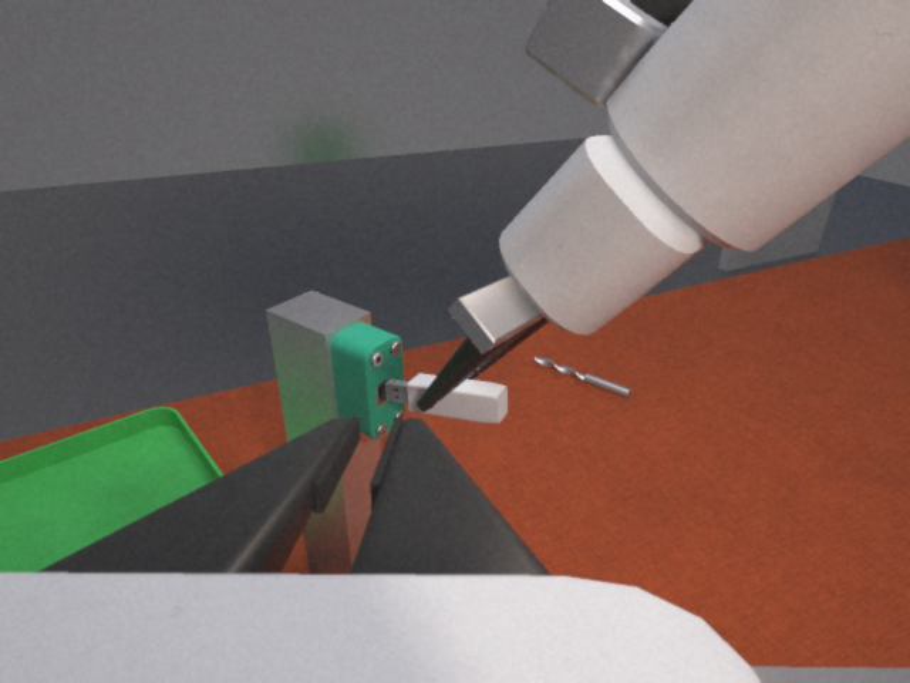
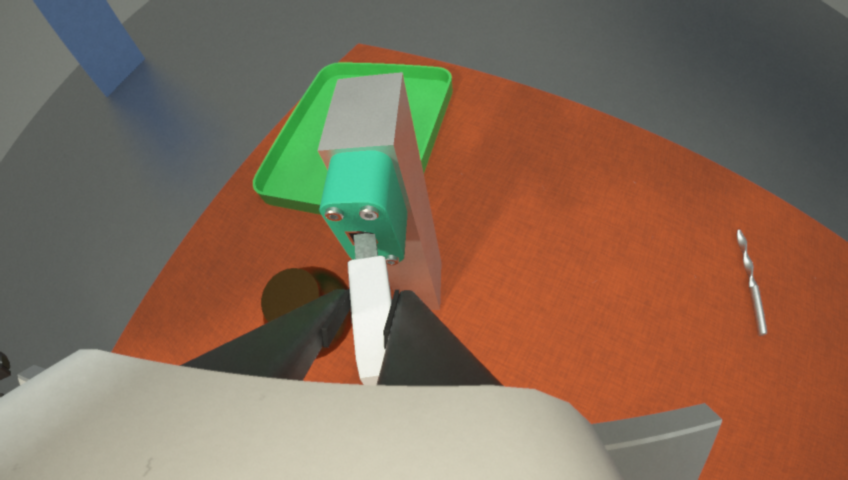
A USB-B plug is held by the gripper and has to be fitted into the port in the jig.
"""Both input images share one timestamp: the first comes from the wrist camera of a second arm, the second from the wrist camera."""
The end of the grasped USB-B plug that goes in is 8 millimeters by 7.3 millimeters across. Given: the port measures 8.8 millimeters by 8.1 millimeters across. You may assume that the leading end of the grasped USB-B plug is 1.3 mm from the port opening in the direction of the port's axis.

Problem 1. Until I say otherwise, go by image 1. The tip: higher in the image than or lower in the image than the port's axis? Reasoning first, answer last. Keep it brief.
Tip at (389, 388), port at (384, 391)
Gap along the axis ≈ 1.3 mm
Pushed straight in, it lands at (387, 387)
Its miss has a component of 4.8 px toward the top of the picture
Scale that way ≈ 2.33 px/mm
Offset = 4.8 / 2.33 = 2.1 mm
=> Higher
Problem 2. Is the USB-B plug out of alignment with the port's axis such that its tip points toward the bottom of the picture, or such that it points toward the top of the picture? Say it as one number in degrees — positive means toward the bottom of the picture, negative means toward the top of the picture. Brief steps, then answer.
Tip at (389, 388)
50 mm back along its center line: (498, 403)
If it were straight, that would be at (485, 432)
The difference has a component of 31.4 px toward the top of the picture
At about 2.56 px/mm, that's 31.4 / 2.56 = 12.3 mm
Its tail end leans asin(12.3 / 50) = 14° that way, so its tip points toward the bottom of the picture
=> 14
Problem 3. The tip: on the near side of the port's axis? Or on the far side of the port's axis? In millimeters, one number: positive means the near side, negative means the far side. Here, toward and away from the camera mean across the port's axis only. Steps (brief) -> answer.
Image 1: tip at (389, 388), port at (384, 391)
Image 2: tip at (365, 239), port at (362, 238)
Let g be the gap along the axis, d the offset away from image 1's camera, and s the offset downward in image 1
s ≈ -2.0 mm
In image 1 it looks 1.3 mm out along the axis: 0.81 g + 0.58 d = 1.3
In image 2 it looks 1.3 mm across the axis (right is positive): 0.91 d - 0.42 s = 1.3
Solving: g = 1.2 mm, d = 0.5 mm
=> -0.5
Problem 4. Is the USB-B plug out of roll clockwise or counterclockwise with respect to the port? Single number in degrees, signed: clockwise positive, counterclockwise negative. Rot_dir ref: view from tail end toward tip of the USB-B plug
6
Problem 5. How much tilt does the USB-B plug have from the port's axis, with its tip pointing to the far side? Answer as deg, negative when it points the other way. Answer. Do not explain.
-5
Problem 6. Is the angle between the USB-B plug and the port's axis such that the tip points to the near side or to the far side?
Near side
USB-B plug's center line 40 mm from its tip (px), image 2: (377, 344)
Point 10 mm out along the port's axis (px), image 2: (359, 263)
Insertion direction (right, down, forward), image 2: [0.04, -0.89, 0.46]
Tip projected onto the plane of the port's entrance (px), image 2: (366, 236)
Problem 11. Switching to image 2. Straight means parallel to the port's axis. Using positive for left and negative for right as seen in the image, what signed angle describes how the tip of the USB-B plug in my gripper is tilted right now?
10°
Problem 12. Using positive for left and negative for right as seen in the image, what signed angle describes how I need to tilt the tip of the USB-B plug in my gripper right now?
-10°
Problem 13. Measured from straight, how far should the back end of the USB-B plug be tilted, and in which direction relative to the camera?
11°, away from the camera
